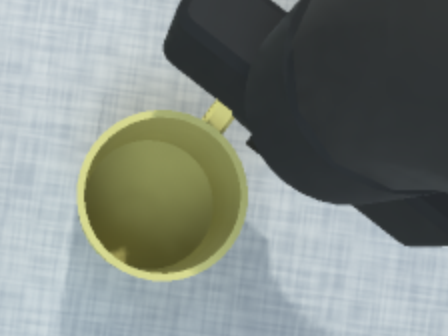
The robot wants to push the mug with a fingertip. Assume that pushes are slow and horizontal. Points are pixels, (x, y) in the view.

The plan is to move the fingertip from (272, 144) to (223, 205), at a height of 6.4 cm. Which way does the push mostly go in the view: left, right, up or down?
down

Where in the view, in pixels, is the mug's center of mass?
(160, 192)

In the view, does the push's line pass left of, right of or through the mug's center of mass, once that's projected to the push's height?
Right of it

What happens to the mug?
It slides, and turns clockwise by about 20° (seen from above).
